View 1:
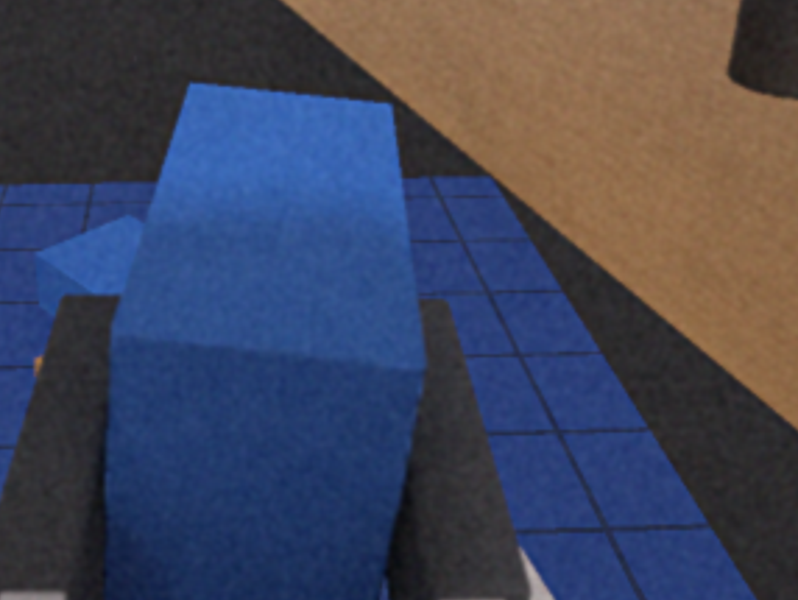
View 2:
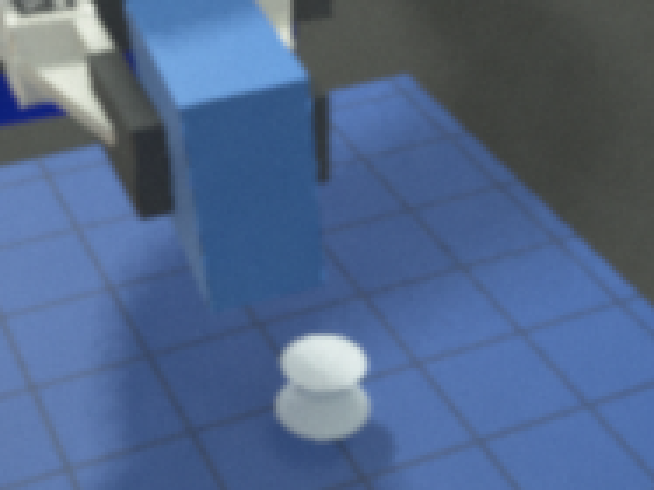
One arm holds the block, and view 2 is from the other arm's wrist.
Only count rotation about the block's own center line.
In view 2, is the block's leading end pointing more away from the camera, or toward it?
toward
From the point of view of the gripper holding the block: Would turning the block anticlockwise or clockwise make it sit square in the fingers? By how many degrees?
5° anticlockwise
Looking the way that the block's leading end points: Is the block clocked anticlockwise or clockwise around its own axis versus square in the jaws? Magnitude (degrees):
5° clockwise
